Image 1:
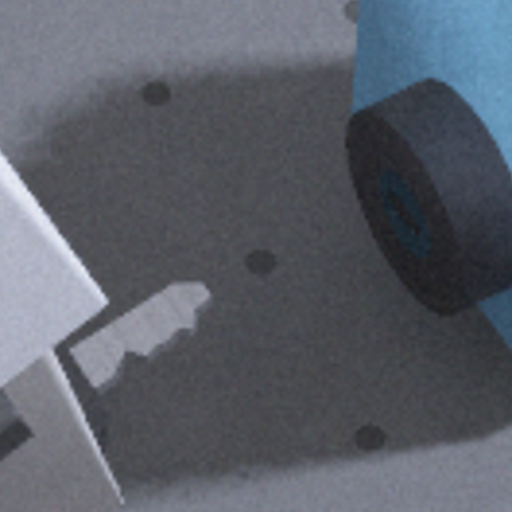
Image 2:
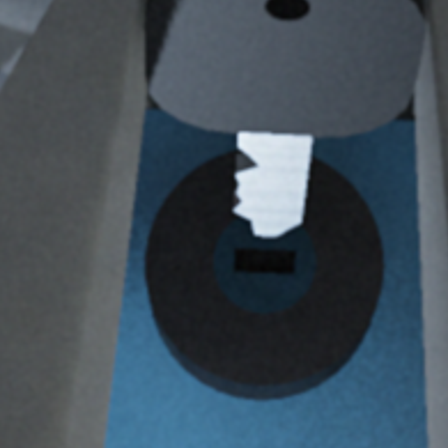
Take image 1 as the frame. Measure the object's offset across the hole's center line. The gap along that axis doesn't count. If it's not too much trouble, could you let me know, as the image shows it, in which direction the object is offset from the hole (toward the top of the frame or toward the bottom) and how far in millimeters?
Toward the top of the frame, 1.9 mm
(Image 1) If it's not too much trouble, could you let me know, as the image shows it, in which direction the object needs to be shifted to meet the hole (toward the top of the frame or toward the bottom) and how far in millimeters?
Toward the bottom of the frame, 1.9 mm
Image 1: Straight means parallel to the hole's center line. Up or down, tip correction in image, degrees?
Down 6°
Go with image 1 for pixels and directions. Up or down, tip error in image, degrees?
Up 6°
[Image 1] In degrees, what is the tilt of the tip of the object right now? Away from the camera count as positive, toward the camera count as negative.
-13°
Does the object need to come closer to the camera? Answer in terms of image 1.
No.
